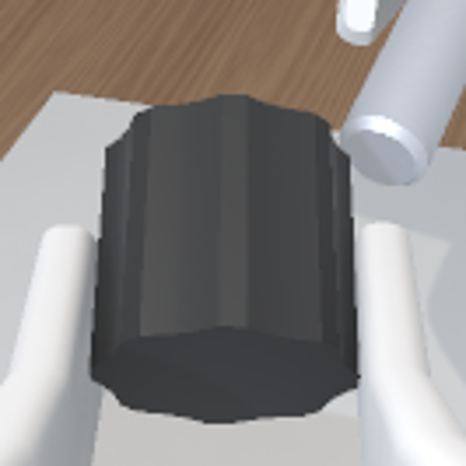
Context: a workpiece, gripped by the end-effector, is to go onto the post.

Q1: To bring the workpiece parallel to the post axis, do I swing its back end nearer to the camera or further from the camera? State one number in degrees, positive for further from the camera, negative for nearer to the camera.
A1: -7

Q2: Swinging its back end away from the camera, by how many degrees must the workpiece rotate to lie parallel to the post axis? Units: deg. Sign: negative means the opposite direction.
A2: -7

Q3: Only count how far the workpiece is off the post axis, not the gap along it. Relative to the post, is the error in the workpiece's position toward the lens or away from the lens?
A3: Away from the lens
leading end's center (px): (227, 154)
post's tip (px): (379, 158)
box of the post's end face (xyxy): [344, 130, 415, 185]
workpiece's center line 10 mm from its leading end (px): (226, 265)
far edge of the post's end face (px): (367, 178)
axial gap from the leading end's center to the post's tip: 5 mm
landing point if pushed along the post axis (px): (248, 118)
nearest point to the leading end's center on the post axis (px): (361, 196)
